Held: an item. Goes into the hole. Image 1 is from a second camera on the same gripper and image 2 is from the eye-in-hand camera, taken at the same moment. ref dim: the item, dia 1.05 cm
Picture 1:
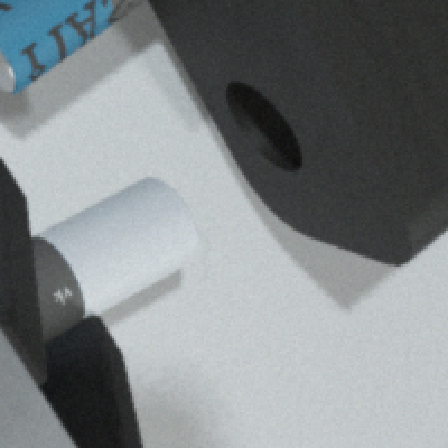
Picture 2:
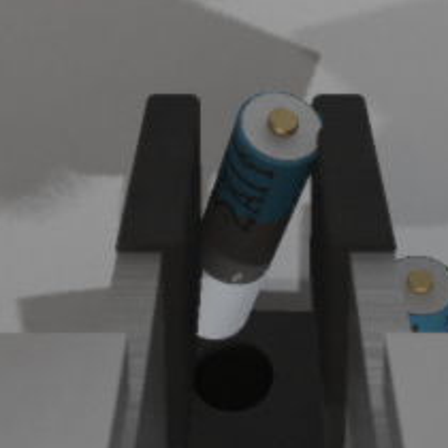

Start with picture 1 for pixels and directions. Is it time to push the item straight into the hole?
No. Swing the item's back end 8.0° toward the bottom of the picture and 11.9° away from the viewer, pivoting on its tip. Move the item 1.7 mm toward the top of the picture and 3.1 mm toward the viewer. Then push it straight in.
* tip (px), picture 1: (169, 219)
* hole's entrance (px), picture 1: (263, 127)
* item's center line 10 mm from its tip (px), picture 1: (97, 257)
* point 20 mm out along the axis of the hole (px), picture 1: (124, 233)
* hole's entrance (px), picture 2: (232, 375)
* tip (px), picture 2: (211, 306)
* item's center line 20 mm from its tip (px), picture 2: (240, 232)
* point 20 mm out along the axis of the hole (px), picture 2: (230, 292)
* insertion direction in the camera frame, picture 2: [0.00, 0.74, 0.68]
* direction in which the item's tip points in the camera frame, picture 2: [-0.21, 0.62, 0.75]
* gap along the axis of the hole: 14.1 mm
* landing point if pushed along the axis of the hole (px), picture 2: (213, 362)
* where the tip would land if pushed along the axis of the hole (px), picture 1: (265, 145)
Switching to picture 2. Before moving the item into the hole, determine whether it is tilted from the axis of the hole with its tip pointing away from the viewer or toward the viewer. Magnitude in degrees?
8.2° away
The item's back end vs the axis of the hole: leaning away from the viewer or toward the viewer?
toward
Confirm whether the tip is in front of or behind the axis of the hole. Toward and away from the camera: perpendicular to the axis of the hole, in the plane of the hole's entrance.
behind
